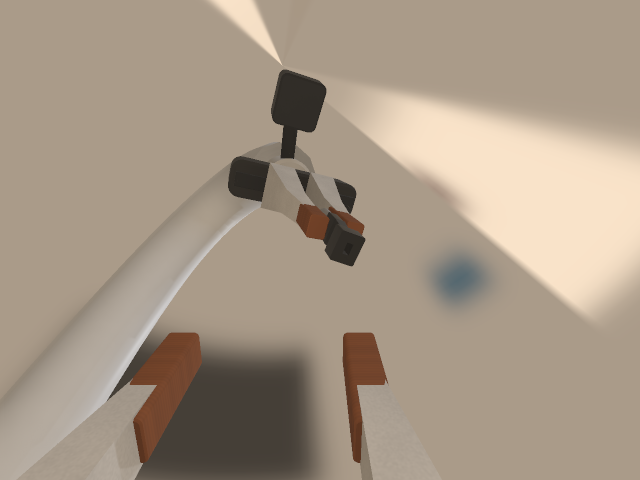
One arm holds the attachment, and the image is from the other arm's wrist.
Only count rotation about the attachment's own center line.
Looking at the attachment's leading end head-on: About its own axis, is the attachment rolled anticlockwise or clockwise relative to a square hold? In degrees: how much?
Clockwise, 9°
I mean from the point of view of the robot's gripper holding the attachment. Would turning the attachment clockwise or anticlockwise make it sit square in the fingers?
Clockwise
